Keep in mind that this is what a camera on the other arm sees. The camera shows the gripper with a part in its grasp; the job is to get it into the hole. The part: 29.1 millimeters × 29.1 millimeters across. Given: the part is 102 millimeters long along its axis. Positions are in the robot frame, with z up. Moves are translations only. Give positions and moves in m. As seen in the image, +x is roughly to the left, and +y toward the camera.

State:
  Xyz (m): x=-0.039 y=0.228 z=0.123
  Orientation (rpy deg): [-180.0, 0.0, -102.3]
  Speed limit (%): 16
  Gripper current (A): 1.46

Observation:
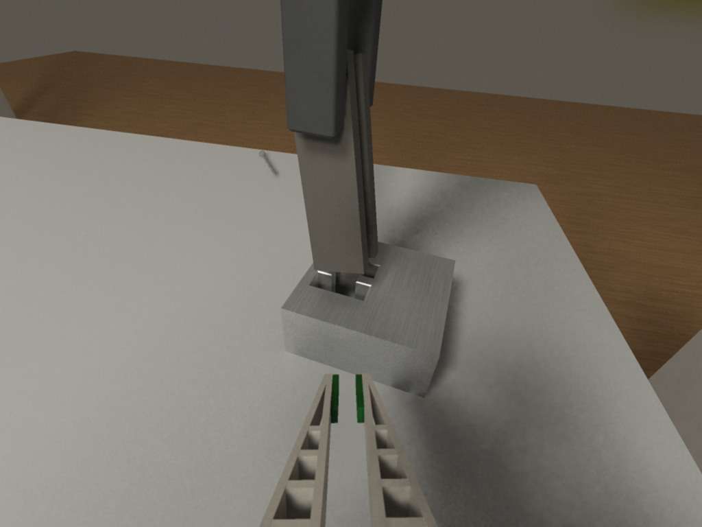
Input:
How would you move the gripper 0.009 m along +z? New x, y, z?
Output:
x=-0.039 y=0.228 z=0.132
